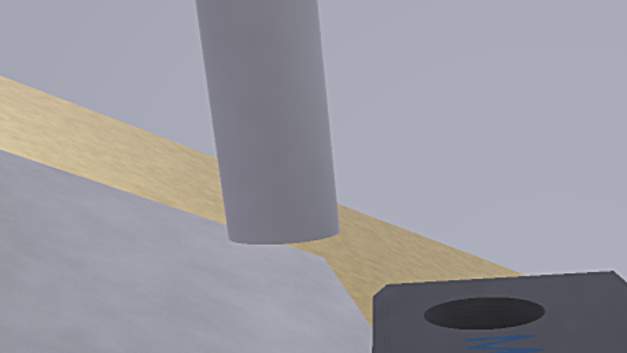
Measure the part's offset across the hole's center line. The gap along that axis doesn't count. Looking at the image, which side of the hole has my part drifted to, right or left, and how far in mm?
Left, 20 mm
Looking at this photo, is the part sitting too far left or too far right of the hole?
It's sitting too far left.
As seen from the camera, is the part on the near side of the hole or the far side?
far
